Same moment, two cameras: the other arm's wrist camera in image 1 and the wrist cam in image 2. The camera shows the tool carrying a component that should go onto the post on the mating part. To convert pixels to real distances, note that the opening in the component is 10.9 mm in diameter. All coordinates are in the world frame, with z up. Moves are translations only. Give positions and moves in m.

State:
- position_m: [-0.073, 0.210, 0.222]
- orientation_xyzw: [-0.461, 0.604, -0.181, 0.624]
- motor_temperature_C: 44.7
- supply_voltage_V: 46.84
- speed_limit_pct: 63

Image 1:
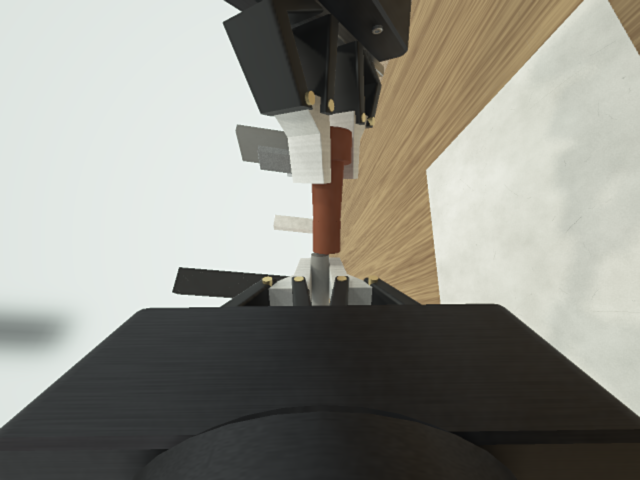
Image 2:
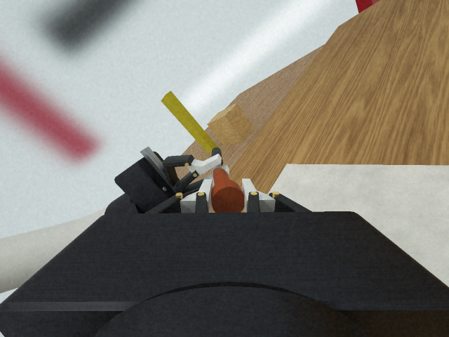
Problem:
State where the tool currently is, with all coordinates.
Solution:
[-0.073, 0.210, 0.222]
